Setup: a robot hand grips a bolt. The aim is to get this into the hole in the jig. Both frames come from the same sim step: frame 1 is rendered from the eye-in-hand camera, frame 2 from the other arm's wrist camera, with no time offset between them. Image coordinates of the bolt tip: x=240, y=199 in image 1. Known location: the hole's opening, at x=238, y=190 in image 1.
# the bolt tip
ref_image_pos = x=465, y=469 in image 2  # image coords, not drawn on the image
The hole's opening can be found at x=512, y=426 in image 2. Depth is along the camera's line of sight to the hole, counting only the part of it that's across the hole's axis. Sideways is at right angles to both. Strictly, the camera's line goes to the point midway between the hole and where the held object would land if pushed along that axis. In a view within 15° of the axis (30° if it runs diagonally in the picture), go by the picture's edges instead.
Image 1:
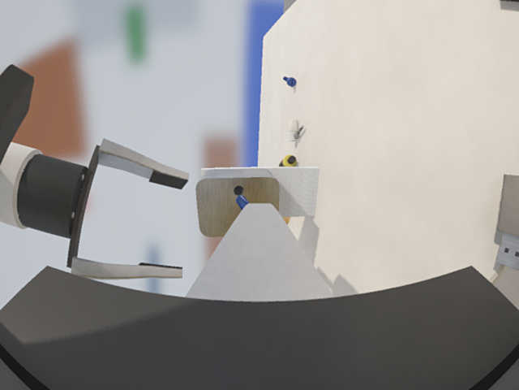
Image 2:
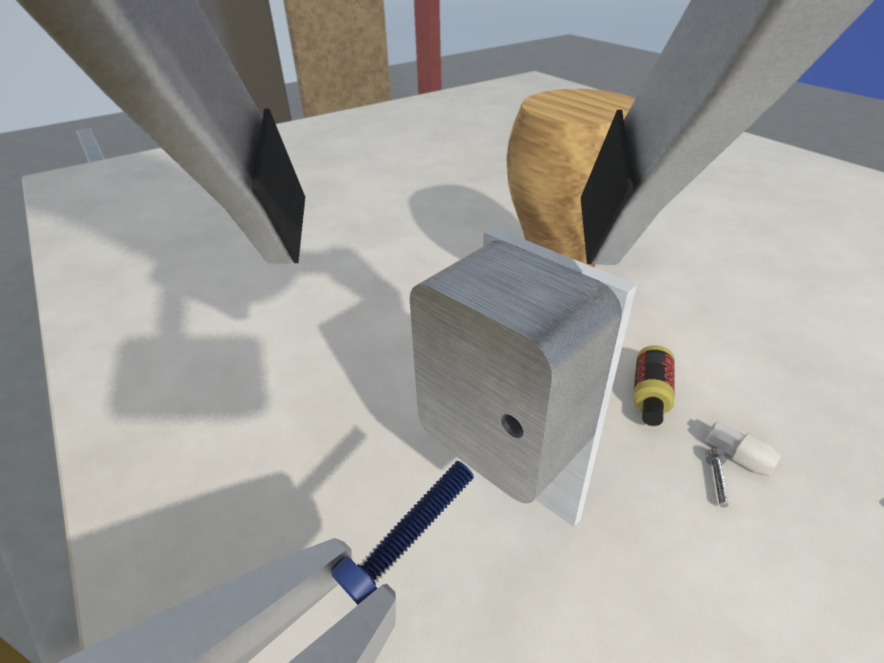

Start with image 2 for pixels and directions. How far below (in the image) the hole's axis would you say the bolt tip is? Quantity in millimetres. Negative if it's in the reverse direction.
0.2

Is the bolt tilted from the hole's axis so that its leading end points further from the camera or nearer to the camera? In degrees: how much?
nearer, 11°

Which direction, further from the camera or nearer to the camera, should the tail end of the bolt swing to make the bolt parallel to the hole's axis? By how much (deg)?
nearer, 11°

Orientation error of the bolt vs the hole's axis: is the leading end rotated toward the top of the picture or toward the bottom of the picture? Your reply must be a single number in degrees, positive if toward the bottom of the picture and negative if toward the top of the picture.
-5

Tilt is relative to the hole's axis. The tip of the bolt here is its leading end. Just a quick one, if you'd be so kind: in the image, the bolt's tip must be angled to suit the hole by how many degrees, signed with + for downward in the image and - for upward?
+5°
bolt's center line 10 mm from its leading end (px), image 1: x=243, y=204
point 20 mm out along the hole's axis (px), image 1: x=239, y=198
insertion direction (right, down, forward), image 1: [-0.13, -0.32, 0.94]
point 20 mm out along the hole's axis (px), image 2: x=472, y=461
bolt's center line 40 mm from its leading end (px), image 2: x=370, y=569
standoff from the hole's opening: 23.5 mm
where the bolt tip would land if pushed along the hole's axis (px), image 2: x=511, y=427
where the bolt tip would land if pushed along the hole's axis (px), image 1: x=239, y=190
